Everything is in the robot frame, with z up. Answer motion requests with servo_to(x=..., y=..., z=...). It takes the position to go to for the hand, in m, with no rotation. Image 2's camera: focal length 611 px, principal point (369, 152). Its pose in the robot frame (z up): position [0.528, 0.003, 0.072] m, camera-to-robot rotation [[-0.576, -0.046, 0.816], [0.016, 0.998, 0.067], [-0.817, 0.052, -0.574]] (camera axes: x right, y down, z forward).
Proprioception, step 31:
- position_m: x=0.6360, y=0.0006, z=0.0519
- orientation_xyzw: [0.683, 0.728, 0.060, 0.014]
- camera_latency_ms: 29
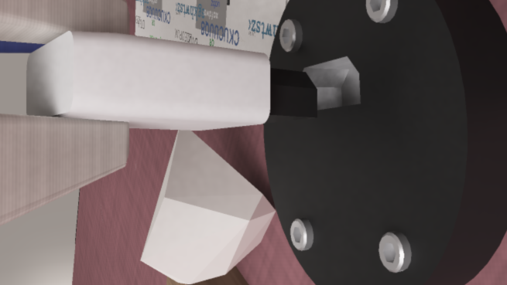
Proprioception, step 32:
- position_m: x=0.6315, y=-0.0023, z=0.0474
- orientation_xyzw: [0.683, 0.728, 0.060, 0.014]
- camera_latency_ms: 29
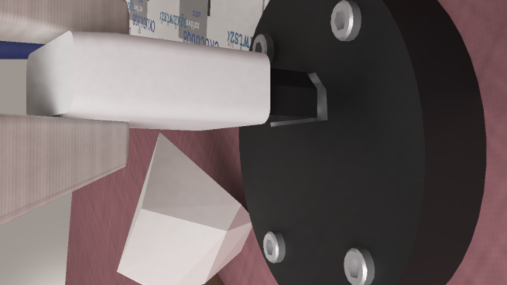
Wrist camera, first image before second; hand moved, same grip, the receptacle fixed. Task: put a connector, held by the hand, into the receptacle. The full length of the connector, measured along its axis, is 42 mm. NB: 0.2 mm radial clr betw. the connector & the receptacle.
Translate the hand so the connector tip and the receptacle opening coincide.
servo_to(x=0.6326, y=-0.0021, z=0.0439)

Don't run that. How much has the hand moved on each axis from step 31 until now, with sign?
x=-0.0045, y=-0.0029, z=-0.0045
